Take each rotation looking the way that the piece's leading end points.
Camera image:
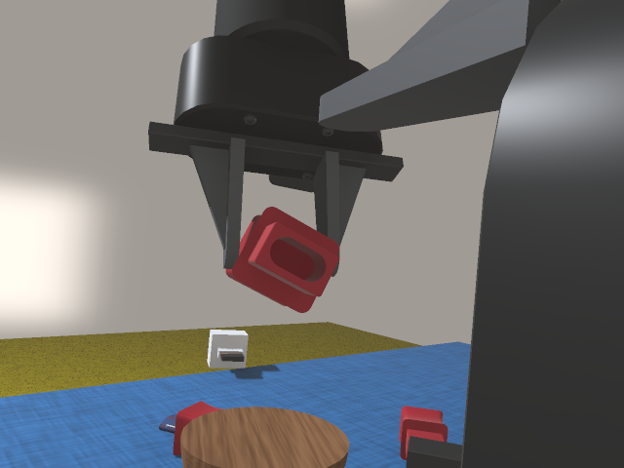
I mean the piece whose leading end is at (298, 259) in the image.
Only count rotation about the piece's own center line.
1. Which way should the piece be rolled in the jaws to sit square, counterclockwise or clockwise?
clockwise
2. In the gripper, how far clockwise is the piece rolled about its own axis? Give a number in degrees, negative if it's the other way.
-24
